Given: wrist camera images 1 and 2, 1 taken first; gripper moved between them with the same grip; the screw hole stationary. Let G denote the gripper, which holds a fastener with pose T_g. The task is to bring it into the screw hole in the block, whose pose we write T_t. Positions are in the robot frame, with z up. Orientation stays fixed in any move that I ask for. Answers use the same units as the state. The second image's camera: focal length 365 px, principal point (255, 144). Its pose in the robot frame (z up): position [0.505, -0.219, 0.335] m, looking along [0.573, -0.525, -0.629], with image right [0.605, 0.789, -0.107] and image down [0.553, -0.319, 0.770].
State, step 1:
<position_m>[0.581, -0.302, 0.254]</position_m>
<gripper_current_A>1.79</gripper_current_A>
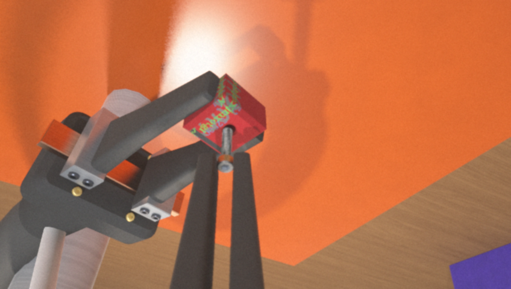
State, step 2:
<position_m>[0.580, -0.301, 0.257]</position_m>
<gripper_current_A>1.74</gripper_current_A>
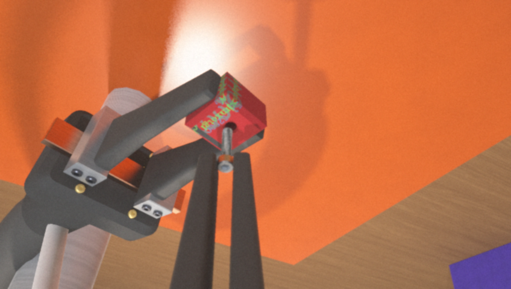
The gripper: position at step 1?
[0.581, -0.302, 0.254]

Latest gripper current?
1.74 A
